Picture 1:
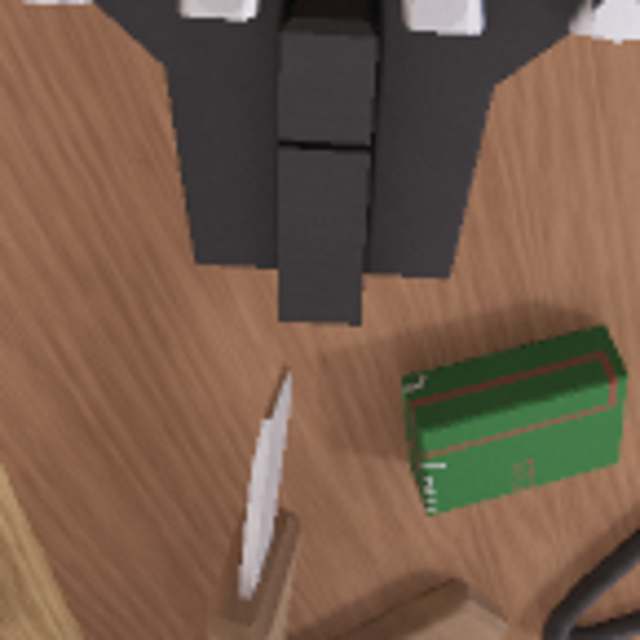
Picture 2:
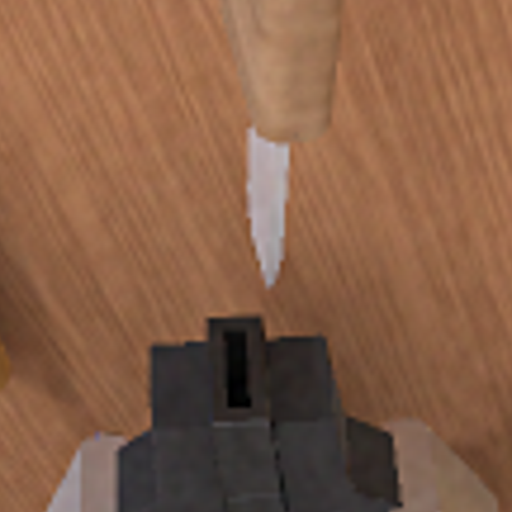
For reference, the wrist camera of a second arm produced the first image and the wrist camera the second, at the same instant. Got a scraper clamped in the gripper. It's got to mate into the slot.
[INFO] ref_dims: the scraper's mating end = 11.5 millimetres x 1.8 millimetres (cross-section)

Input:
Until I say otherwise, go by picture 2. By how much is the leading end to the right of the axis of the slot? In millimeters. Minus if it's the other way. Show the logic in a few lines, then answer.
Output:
Leading end at [262, 258], slot at [236, 368]
Gap along the axis ≈ 23.6 mm
Pushed straight in, it lands at [273, 352]
Its miss has a component of 38.9 px to the right
Scale that way ≈ 7.07 px/mm
Offset = 38.9 / 7.07 = 5.5 mm
=> 5.5
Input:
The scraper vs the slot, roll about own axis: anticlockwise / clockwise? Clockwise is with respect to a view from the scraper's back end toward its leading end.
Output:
Anticlockwise
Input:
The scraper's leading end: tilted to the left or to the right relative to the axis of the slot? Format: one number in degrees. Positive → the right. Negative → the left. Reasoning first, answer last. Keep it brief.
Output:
Leading end at [262, 258]
30 mm back along its center line: [270, 111]
If it were straight, that would be at [246, 112]
The difference has a component of 24.3 px to the right
At about 8.58 px/mm, that's 24.3 / 8.58 = 2.8 mm
Its back end leans asin(2.8 / 30) = 5° that way, so its leading end points to the left
=> -5
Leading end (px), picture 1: [277, 391]
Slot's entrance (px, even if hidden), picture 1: [324, 263]
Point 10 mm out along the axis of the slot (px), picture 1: [323, 329]
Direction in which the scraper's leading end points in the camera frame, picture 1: [0.22, -0.74, -0.64]
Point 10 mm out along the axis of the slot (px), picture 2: [230, 331]
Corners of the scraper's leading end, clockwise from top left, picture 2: [251, 232], [258, 231], [273, 285], [266, 286]
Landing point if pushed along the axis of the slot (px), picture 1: [276, 245]
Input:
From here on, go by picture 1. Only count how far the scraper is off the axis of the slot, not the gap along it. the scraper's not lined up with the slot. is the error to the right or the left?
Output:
to the left
